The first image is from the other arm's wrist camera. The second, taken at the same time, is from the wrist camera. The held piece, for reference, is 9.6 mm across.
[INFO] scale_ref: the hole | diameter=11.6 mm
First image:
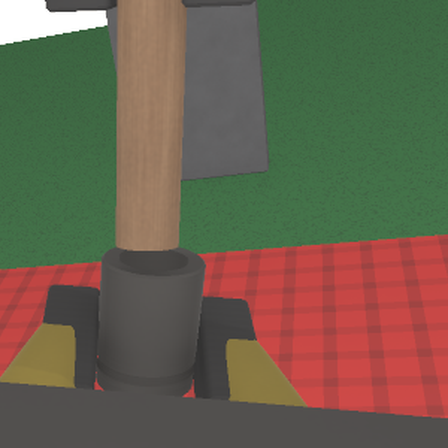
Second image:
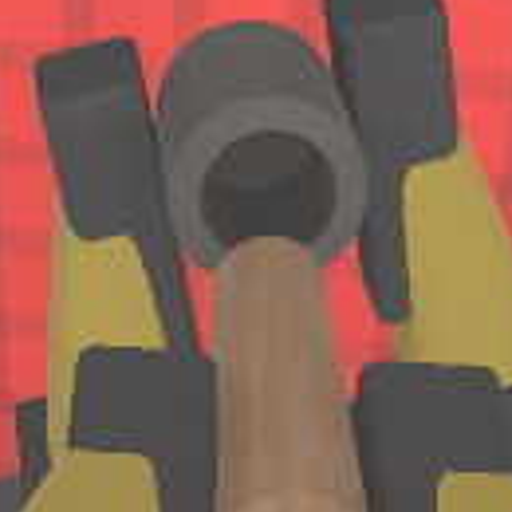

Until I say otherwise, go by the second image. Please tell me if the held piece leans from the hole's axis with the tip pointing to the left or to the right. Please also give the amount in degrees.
right, 2 degrees
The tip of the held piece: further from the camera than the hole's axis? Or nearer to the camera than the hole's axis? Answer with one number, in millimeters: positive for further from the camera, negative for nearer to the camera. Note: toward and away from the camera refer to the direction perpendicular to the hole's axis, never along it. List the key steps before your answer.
The second image: tip at (268, 291), hole at (268, 196)
The first image: tip at (147, 245), hole at (153, 258)
Let g be the gap along the axis, d the offset away from the second image's camera, and s the offset to the right in the second image
s ≈ -2.0 mm
In the second image it looks 7.6 mm out along the axis: 0.37 g + 0.93 d + 0.01 s = 7.6
In the first image it looks 2.0 mm out along the axis: 0.95 g - 0.32 d + 0.04 s = 2.0
Solving: g = 4.4 mm, d = 6.5 mm
Answer: 6.5
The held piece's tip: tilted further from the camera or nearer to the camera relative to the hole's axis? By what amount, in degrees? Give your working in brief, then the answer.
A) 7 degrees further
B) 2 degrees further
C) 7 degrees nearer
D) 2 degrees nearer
If it were straight, the held piece would be seen about 24° from end-on
It's seen about 17° from end-on
Its rear end leans 24 - 17 = 7° nearer to the camera, so its tip points further from the camera
Answer: A
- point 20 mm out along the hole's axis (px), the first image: (164, 132)
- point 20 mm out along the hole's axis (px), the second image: (294, 292)
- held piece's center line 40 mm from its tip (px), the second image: (284, 465)
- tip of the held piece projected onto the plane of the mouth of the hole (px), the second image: (263, 271)
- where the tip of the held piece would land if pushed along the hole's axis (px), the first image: (145, 272)
